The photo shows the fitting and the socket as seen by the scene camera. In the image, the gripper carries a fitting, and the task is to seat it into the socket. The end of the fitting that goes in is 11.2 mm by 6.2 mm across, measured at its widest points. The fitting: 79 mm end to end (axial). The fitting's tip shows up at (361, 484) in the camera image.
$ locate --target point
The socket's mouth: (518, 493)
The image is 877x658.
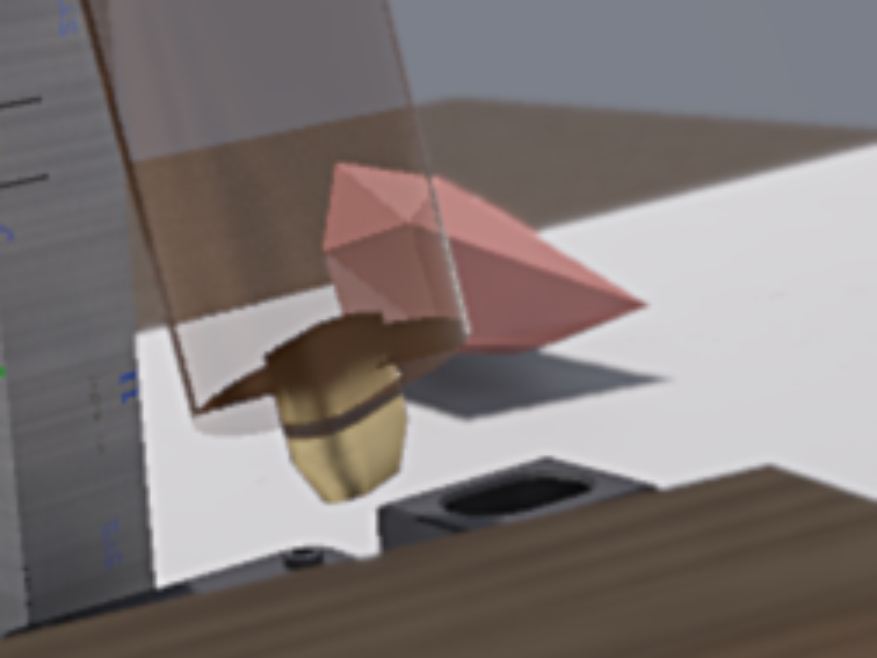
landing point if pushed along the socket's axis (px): (365, 536)
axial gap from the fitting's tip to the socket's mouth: 4 mm
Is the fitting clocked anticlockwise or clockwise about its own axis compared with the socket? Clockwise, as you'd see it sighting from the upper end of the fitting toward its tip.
anticlockwise
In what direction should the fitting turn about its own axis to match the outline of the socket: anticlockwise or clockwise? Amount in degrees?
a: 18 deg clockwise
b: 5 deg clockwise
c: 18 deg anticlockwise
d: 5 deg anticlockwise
a
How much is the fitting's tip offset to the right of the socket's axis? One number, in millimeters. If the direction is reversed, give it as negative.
-12
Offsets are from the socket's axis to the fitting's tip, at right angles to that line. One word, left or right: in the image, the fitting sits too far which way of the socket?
left
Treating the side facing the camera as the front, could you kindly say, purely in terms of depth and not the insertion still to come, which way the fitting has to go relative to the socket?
Toward the back
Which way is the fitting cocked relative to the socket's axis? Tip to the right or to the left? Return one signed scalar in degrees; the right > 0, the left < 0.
10
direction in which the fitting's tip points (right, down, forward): [0.24, 0.95, 0.19]
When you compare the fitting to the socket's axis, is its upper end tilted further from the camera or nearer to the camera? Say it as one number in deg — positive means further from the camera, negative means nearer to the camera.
-1
